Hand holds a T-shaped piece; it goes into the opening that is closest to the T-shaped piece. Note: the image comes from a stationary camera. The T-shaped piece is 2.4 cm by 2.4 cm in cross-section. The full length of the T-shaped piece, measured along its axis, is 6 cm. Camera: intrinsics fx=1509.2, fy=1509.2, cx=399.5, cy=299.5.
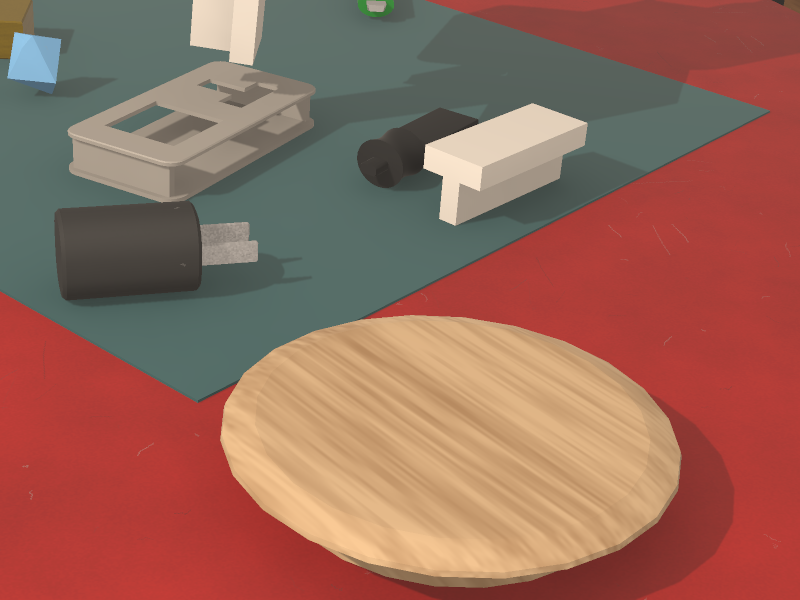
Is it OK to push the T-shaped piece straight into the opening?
Not yet. Tilt the T-shaped piece's tail end 3.5° left and 6.4° away from the camera, pivoting on its leading end. Twist it 26.0° clockwise, as seen from its tail end. Move the T-shaped piece 3.0 mm right and 1.2 mm toward the camera. Then slide it straight in.
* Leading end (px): x=224, y=46
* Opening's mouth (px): x=231, y=89
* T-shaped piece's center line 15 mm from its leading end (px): x=227, y=8
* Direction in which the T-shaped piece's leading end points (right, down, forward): [-0.14, 0.82, 0.56]
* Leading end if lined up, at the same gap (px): x=232, y=47
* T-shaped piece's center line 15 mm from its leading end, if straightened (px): x=225, y=6
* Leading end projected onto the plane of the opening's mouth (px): x=223, y=88
